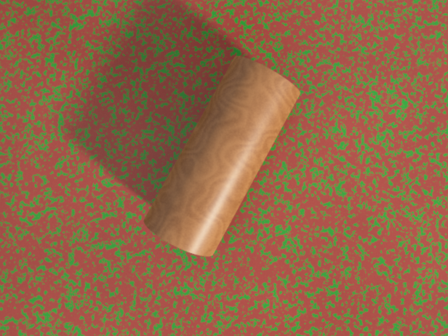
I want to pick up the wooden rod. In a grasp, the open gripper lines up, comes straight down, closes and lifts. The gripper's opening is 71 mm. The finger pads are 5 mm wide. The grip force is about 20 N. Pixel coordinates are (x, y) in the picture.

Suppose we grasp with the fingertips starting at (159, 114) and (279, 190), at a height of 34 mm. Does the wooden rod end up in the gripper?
No
